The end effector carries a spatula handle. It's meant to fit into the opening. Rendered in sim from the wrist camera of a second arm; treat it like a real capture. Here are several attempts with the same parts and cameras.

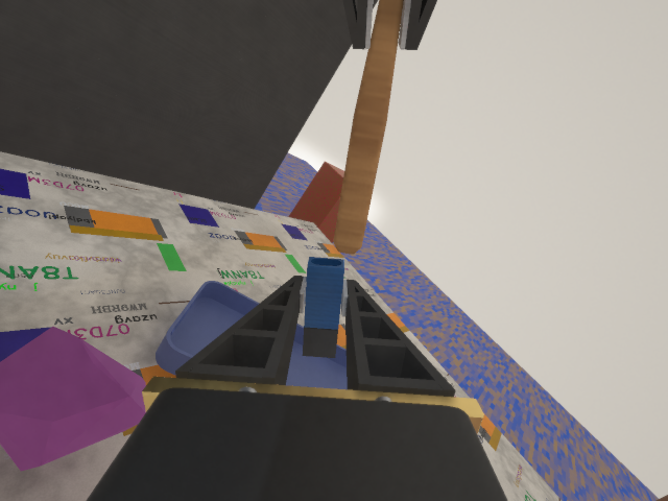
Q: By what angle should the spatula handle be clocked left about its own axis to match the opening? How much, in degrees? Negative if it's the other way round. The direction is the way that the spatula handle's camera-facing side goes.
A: -5.4
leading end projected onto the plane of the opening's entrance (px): (344, 263)

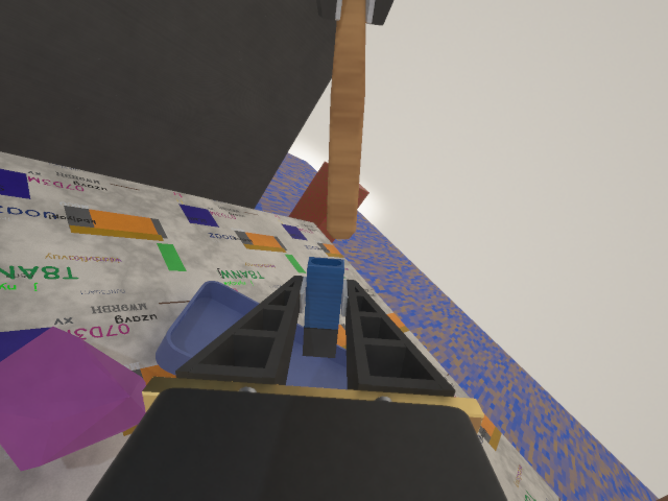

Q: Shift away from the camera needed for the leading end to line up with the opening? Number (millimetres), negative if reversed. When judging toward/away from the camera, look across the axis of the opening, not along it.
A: 0.5

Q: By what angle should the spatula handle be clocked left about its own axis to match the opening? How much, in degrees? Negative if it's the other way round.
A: -2.9
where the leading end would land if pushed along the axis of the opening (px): (338, 263)

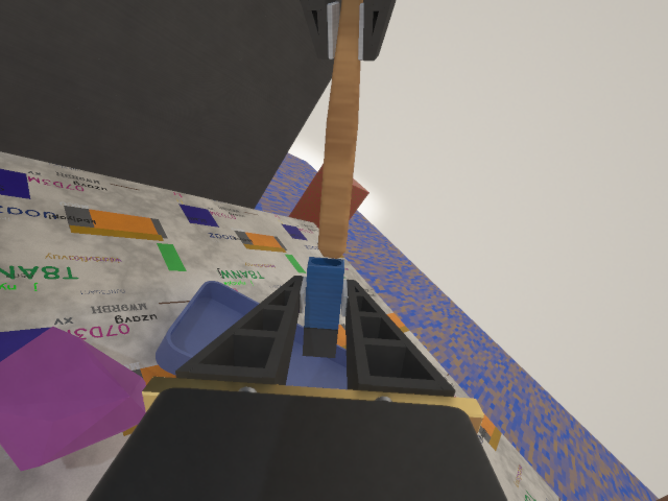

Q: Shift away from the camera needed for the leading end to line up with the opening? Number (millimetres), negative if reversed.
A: -0.2

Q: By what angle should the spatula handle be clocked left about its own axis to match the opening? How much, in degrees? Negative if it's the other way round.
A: -12.9
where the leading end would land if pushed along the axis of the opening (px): (330, 262)

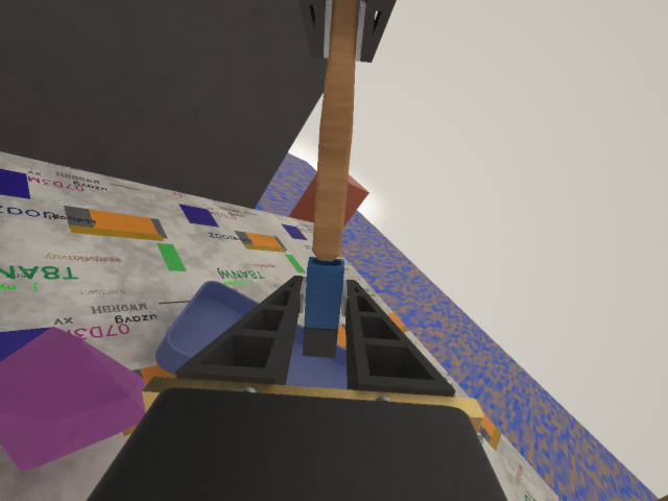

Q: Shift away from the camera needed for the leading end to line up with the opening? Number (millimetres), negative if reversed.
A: 0.0

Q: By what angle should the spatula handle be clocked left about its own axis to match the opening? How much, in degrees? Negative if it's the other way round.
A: 0.0
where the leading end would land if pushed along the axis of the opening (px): (325, 261)

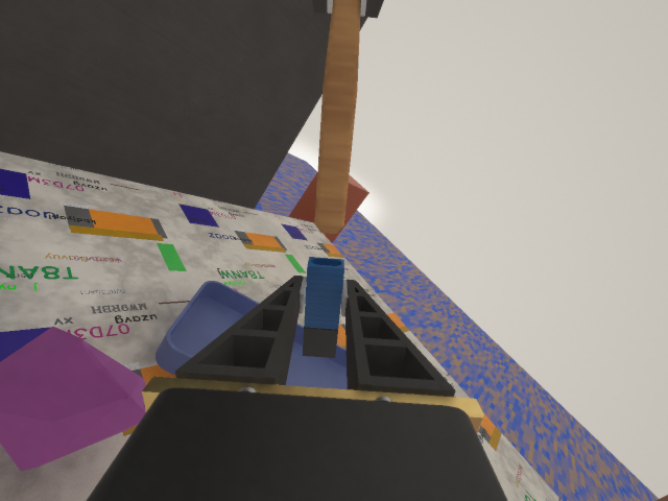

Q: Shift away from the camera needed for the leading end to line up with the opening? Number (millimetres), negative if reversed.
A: 0.0

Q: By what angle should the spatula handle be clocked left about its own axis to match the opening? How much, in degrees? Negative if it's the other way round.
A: 0.0
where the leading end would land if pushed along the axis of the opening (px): (326, 261)

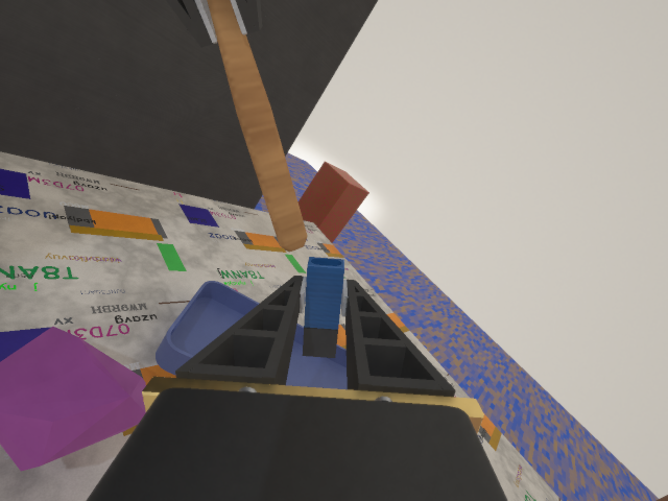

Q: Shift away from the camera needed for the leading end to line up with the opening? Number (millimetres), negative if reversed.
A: 3.9

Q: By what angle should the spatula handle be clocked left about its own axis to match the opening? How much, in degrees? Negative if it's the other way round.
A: 29.9
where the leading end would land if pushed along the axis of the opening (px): (295, 263)

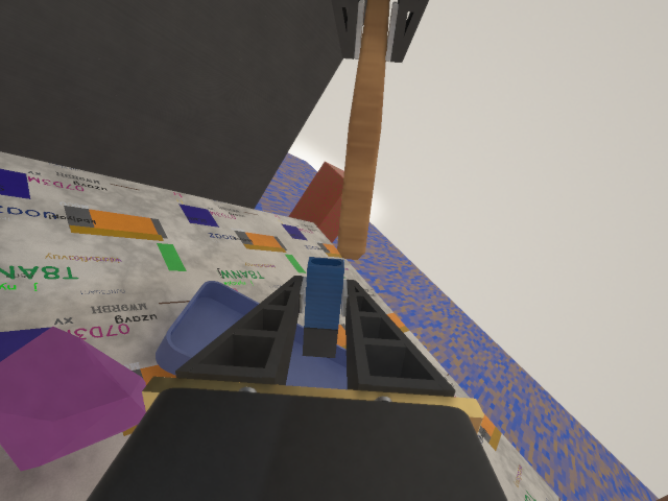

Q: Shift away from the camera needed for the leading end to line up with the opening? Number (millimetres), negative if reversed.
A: -2.3

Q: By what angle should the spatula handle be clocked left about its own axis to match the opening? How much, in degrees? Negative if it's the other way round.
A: -4.8
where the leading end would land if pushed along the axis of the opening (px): (349, 262)

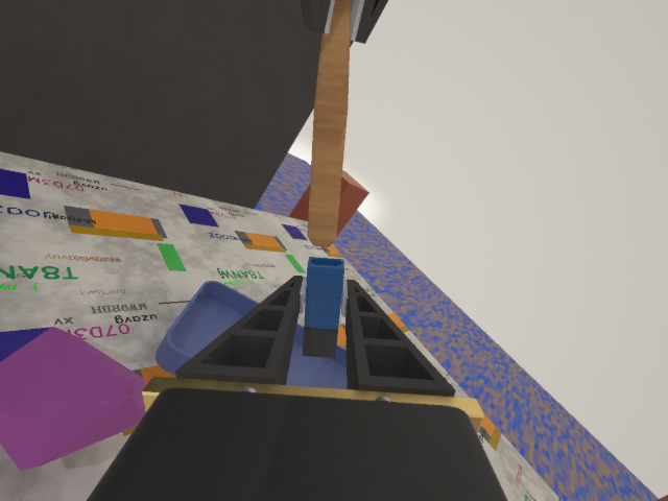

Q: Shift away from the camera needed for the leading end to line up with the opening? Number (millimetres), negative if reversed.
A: -0.1

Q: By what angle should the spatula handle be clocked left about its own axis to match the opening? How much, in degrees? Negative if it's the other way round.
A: -5.2
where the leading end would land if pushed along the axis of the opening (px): (320, 261)
